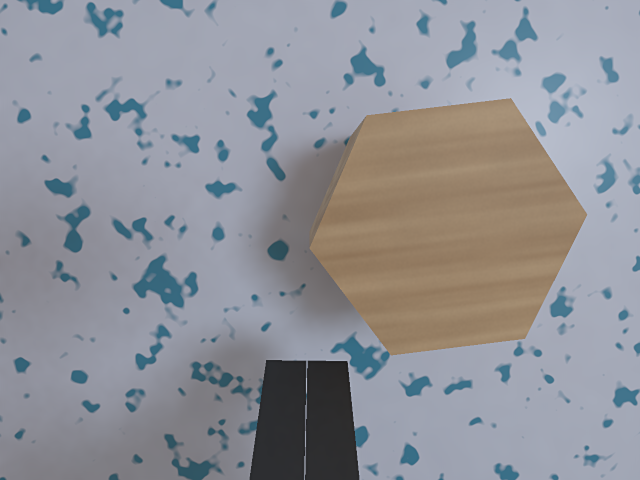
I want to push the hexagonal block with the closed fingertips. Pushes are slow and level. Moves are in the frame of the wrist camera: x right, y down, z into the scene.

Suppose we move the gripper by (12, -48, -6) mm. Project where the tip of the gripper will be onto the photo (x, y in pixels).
(356, 194)

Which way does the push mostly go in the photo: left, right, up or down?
up

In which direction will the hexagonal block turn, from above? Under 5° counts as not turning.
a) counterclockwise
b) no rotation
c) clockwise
c

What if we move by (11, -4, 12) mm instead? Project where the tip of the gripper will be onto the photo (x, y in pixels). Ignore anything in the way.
(347, 355)
